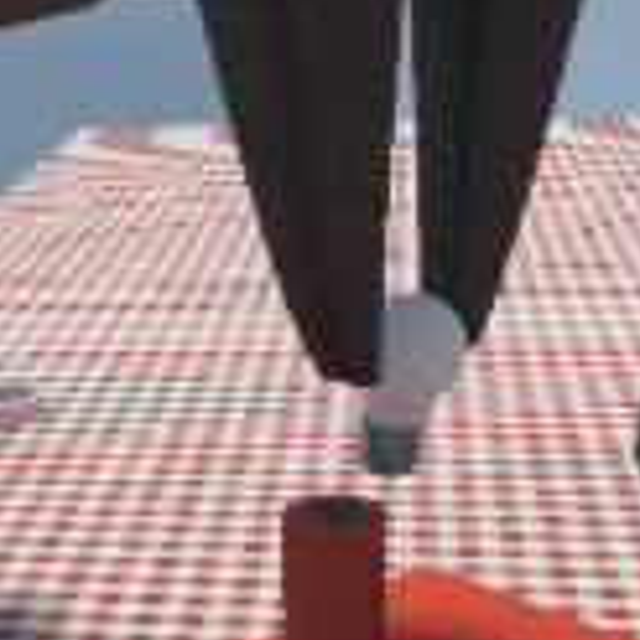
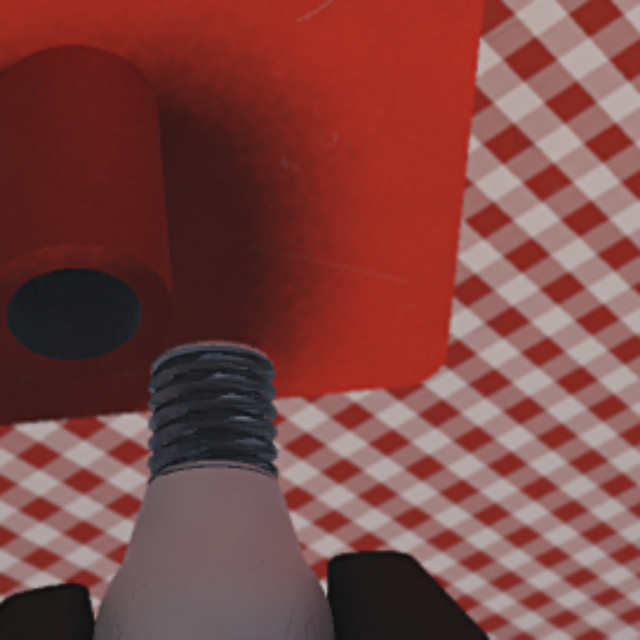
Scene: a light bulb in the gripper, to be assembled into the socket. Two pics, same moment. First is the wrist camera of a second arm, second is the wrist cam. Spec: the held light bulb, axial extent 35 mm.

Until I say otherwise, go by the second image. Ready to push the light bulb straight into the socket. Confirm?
Not yet. Swing the light bulb's rear end 4.1° right and 15.9° towards the camera, pivoting on its leading end. Move the light bulb 13 mm left and 1 mm towards the camera. Then slide it straight in.
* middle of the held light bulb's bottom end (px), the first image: [385, 461]
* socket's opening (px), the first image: [333, 512]
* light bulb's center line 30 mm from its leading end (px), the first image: [413, 324]
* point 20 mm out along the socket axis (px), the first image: [333, 410]
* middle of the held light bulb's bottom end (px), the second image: [212, 365]
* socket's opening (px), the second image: [74, 315]
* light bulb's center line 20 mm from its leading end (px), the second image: [214, 584]
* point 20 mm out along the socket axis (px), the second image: [74, 491]
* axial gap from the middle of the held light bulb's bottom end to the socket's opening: 7 mm
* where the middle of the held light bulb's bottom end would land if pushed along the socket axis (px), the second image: [206, 312]
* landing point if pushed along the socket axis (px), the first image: [384, 494]
